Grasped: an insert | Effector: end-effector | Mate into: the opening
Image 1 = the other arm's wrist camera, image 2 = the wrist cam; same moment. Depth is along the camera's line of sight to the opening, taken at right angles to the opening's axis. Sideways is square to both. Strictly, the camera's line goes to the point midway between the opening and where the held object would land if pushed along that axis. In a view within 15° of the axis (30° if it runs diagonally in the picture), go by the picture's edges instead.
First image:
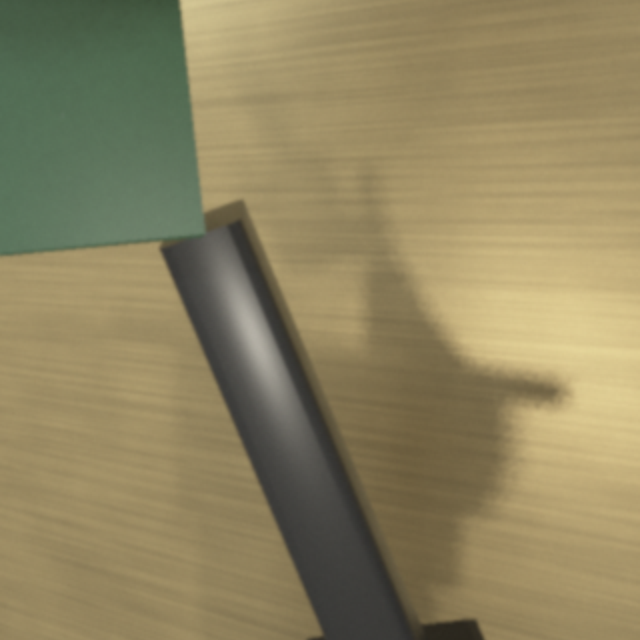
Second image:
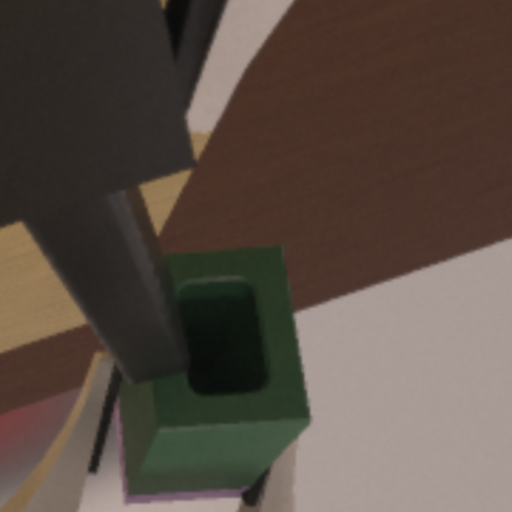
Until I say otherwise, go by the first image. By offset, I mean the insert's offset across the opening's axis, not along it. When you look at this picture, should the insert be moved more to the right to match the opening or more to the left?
left
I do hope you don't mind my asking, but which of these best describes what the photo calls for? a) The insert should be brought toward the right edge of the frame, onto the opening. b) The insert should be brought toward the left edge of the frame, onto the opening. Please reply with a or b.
b
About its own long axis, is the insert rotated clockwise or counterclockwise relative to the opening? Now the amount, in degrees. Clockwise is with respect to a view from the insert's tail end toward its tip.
counterclockwise, 5.2°
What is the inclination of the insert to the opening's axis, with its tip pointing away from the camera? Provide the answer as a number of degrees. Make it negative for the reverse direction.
4.8
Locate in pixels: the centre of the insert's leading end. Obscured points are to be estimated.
(203, 222)
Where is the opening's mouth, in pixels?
(110, 219)
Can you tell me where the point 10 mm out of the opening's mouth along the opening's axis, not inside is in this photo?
(122, 305)
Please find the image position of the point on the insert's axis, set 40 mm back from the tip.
(341, 549)
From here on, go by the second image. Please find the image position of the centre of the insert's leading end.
(148, 327)
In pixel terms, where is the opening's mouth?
(222, 335)
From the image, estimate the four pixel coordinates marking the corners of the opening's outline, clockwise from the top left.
(175, 283), (253, 277), (270, 389), (189, 395)
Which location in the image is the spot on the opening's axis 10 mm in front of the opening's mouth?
(238, 303)
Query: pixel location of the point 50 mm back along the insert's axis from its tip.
(60, 145)
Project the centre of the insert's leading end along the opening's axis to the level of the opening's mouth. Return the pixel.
(146, 332)
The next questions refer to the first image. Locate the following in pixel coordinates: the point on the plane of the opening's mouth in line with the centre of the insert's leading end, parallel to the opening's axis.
(201, 208)
